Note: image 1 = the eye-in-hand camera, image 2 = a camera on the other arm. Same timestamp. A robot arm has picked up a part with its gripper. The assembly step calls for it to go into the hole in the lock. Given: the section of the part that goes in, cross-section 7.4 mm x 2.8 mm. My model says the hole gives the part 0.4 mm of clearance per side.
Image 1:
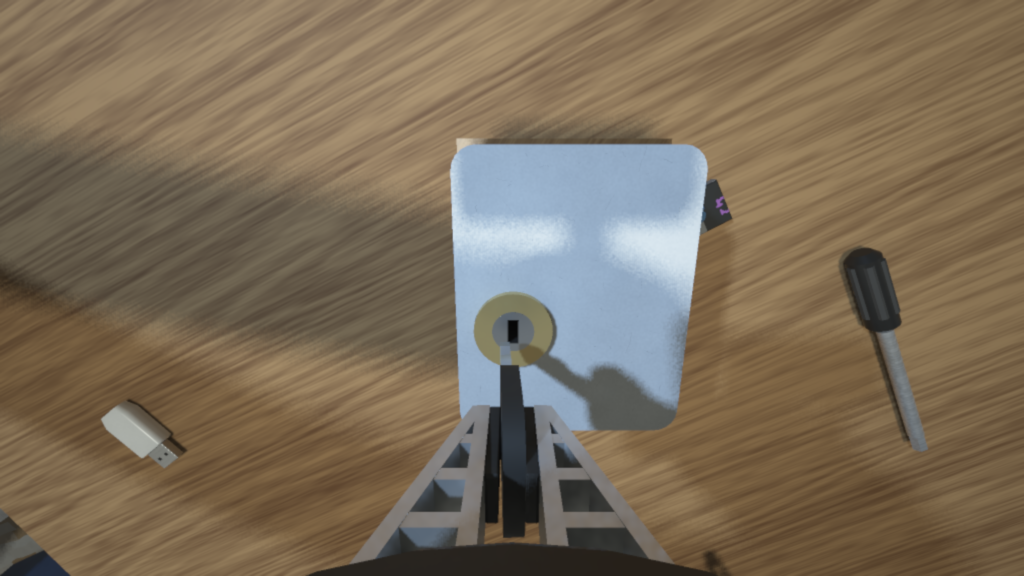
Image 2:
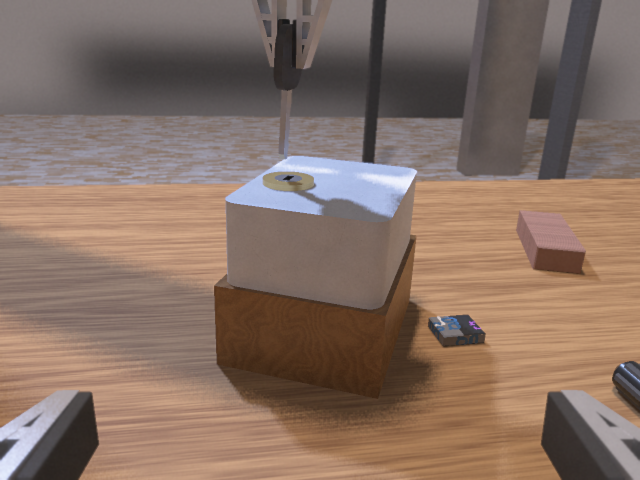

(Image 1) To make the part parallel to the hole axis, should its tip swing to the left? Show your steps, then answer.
Tip at [504, 345]
50 mm back along its center line: [511, 456]
If it were straight, that would be at [500, 457]
The difference has a component of 11.5 px to the right
At about 5.32 px/mm, that's 11.5 / 5.32 = 2.2 mm
Its tail end leans asin(2.2 / 50) = 3° that way, so its tip points to the left
So: no
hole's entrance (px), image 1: [513, 331]
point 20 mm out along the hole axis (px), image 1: [513, 360]
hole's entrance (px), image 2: [288, 178]
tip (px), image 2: [283, 158]
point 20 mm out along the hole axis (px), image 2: [289, 137]
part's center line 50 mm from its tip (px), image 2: [289, 49]
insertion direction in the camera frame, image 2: [-0.04, 0.93, 0.37]
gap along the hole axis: 9.3 mm
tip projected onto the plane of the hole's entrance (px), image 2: [283, 177]
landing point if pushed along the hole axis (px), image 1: [505, 333]
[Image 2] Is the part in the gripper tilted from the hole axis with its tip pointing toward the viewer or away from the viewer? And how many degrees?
away, 1 deg
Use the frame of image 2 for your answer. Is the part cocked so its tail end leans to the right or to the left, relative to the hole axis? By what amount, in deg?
right, 2 deg
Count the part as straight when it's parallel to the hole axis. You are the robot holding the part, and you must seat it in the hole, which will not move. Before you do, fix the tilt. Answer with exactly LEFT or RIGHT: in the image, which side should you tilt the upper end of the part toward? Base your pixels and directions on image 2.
LEFT
